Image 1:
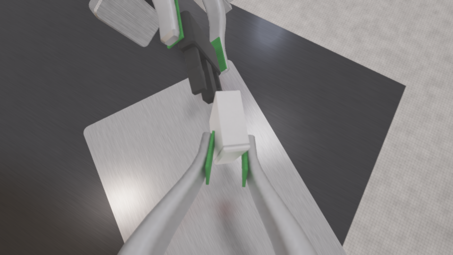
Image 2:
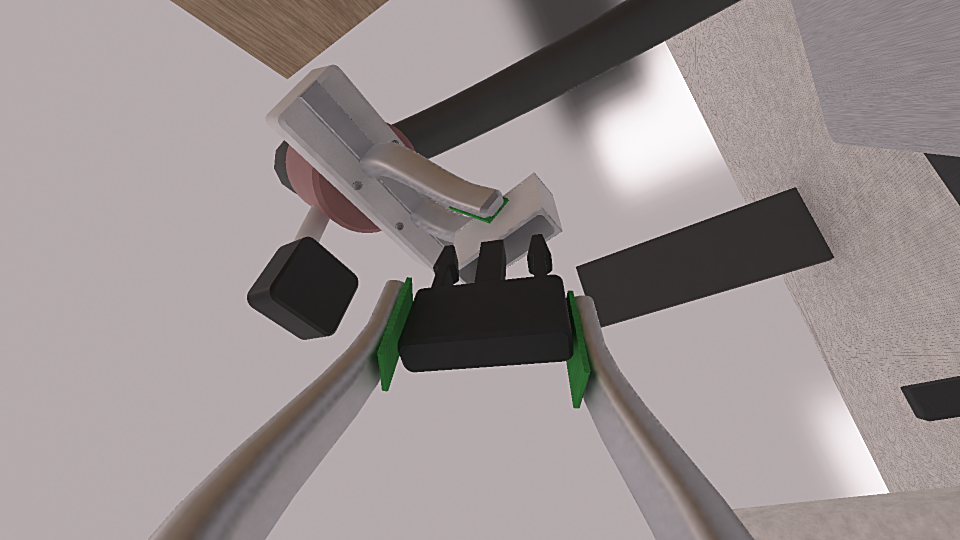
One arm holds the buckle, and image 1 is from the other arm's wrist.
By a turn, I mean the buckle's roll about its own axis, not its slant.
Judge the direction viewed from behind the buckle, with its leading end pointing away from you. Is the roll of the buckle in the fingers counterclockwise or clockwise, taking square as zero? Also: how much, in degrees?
Counterclockwise, 13°
